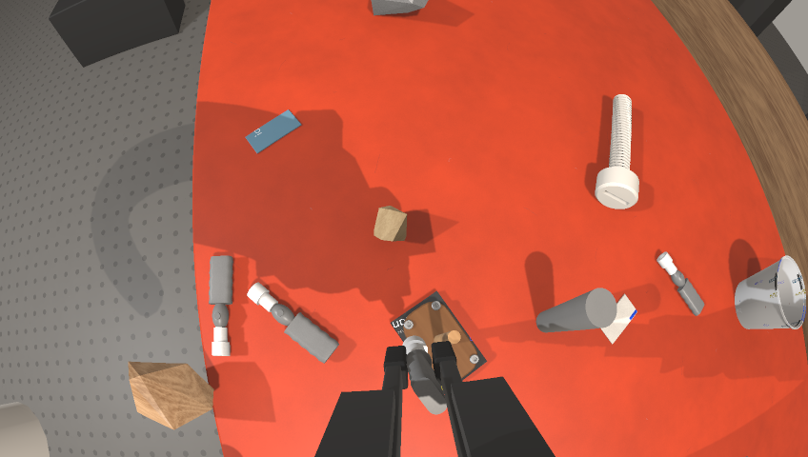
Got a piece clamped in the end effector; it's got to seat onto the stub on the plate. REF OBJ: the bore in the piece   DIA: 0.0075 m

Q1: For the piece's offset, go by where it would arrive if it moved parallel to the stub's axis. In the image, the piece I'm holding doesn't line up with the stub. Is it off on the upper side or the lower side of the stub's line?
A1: lower

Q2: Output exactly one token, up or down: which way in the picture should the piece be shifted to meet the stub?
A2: up

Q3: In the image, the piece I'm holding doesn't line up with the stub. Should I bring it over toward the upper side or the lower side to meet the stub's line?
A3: upper

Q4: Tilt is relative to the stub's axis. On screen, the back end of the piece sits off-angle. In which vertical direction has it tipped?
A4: Down

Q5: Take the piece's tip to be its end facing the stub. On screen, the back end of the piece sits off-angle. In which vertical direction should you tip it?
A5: Up

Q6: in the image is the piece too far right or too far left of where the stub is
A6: too far left

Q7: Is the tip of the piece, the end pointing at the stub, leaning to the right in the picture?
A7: Yes
